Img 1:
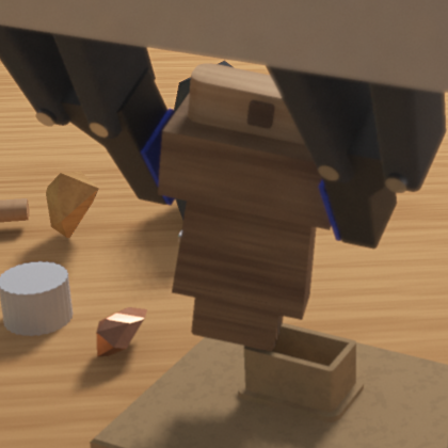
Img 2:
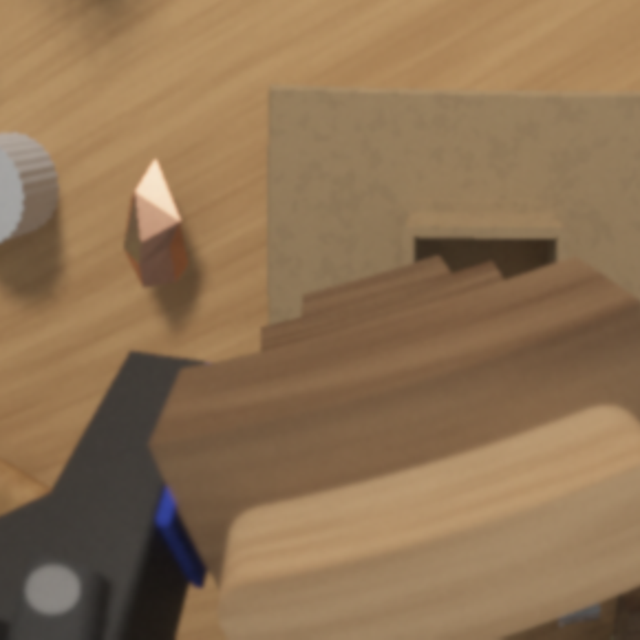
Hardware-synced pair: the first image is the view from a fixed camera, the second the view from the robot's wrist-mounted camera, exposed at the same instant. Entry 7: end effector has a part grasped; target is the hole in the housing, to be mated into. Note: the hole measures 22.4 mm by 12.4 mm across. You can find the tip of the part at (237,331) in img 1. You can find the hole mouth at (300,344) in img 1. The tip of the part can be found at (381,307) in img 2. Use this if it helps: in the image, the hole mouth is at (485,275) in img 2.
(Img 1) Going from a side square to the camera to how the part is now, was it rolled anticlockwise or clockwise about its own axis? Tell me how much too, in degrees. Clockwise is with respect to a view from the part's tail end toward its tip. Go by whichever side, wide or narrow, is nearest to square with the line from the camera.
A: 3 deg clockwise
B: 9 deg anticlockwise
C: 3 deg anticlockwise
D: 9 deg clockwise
D

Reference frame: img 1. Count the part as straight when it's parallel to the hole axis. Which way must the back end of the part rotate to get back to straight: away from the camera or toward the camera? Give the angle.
Away from the camera, 5°

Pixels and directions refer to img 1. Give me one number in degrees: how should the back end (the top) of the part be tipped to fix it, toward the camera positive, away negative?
-5°

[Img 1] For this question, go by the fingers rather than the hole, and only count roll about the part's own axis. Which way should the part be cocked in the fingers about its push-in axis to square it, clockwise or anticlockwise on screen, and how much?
clockwise, 17°

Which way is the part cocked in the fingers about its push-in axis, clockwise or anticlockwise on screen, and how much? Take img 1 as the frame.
anticlockwise, 17°

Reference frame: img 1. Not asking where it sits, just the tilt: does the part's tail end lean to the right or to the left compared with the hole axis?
right

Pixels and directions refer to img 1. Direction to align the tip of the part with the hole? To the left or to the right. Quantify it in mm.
right, 16 mm

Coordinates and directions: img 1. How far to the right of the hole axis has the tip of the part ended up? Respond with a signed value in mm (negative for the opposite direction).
-16

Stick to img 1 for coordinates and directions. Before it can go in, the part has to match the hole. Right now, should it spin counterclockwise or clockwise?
clockwise

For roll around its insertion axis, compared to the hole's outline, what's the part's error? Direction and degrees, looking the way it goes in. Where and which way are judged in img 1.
Counterclockwise 17°

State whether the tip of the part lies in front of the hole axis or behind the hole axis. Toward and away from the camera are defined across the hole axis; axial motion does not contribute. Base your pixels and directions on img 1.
behind

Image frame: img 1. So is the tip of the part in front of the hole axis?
no
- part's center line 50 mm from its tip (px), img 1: (259,161)
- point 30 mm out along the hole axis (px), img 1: (298,241)
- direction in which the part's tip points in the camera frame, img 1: [-0.17, 0.85, 0.50]
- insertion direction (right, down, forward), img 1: [-0.02, 0.90, 0.44]
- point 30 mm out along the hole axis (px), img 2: (497,340)
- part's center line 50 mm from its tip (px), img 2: (428,465)
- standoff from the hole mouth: 3 mm
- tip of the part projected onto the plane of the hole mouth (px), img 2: (382,302)
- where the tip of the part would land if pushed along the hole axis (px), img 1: (237,340)
